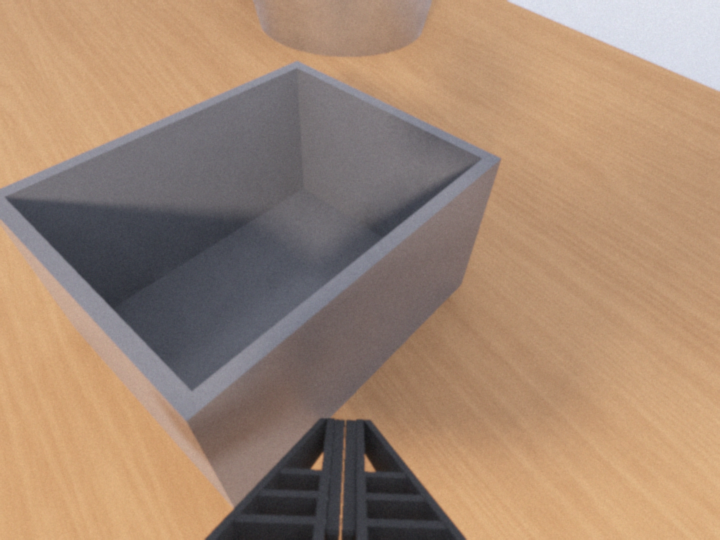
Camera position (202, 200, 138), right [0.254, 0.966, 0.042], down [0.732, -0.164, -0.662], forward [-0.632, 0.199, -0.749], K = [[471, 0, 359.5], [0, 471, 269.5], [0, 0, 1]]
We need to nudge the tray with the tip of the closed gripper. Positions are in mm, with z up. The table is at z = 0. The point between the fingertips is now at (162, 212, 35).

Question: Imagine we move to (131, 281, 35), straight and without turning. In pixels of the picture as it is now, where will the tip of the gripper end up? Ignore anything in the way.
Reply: (549, 278)

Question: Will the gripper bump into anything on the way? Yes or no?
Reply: No
